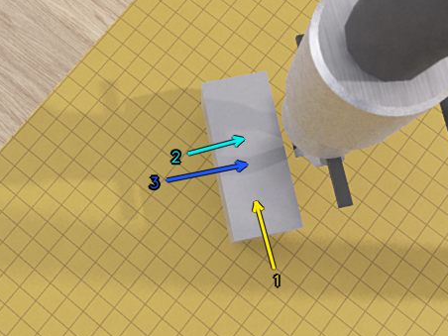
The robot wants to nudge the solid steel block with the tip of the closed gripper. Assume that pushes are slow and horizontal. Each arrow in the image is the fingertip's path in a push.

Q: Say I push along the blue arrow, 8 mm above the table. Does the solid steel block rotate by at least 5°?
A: No.

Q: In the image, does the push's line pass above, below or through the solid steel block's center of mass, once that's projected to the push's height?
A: Through it

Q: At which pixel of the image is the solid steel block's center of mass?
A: (247, 160)

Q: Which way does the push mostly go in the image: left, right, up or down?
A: right

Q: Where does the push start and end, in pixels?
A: From (167, 180) to (245, 164)
